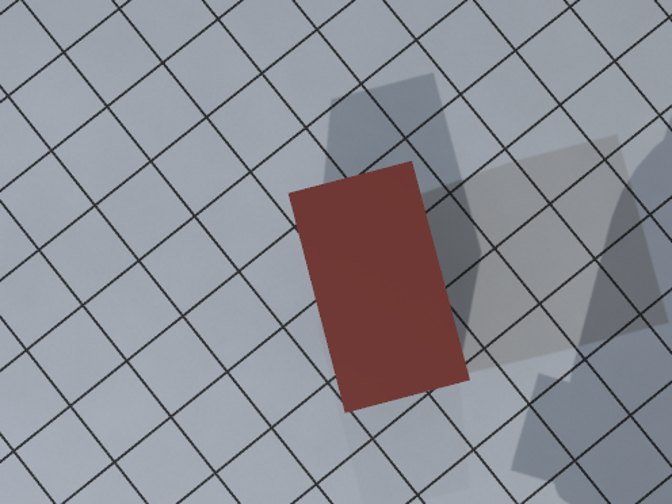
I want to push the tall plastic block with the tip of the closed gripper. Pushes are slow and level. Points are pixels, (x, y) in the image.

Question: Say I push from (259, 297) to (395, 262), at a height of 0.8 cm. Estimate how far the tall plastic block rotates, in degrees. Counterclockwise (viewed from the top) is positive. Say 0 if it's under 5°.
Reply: -40
